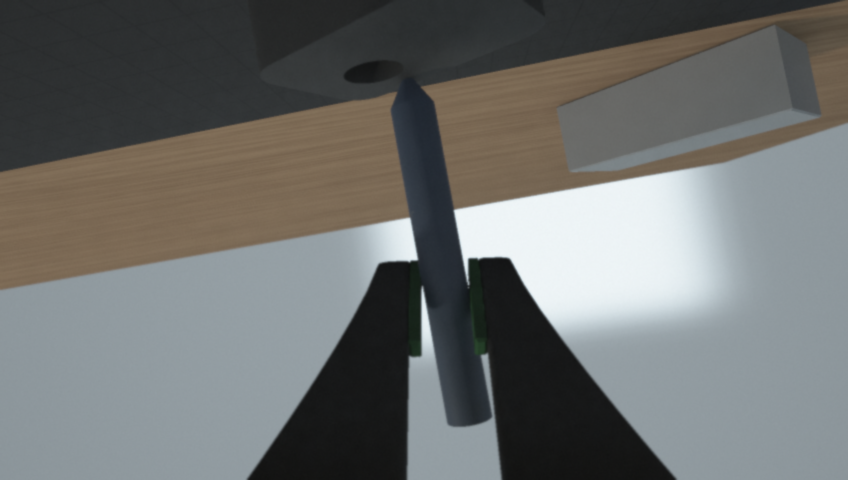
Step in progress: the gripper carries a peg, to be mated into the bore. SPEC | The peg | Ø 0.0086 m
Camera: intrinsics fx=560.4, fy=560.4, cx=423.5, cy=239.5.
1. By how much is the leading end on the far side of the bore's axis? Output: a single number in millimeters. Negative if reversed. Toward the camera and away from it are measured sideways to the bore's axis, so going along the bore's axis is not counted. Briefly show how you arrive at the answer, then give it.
Leading end at [407, 80], bore at [373, 72]
Gap along the axis ≈ 0.1 mm
Pushed straight in, it lands at [407, 79]
Its miss has a component of 13.0 px further from the camera
Scale that way ≈ 1.83 px/mm
Offset = 13.0 / 1.83 = 7.1 mm
Answer: 7.1
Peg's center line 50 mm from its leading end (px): [454, 338]
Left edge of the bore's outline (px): [343, 77]
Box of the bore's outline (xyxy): [343, 60, 403, 83]
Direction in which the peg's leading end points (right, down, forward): [-0.18, -0.98, 0.04]
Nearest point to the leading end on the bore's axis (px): [374, 73]
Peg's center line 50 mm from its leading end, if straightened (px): [454, 338]
